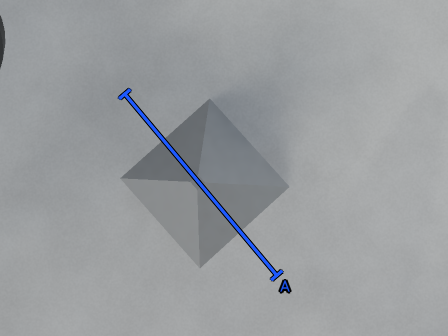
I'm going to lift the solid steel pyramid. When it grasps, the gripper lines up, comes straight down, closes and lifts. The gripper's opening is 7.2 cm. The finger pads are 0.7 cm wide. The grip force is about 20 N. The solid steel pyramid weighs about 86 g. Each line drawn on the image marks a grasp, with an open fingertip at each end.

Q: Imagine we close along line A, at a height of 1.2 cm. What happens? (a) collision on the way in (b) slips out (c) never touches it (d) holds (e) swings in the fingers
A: b
